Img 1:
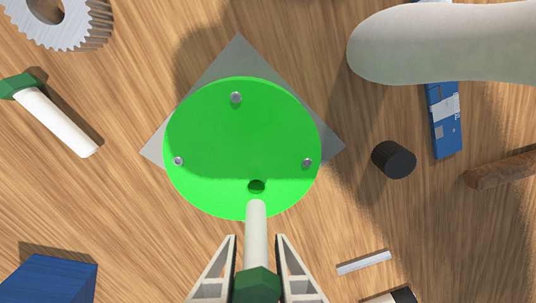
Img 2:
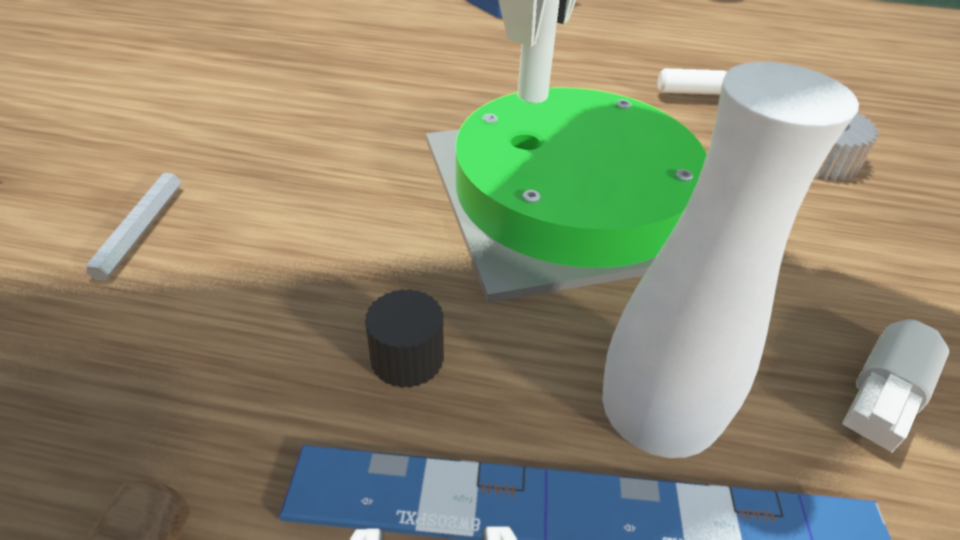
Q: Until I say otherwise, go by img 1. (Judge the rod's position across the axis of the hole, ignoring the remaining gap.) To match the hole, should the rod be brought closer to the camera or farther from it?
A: Farther
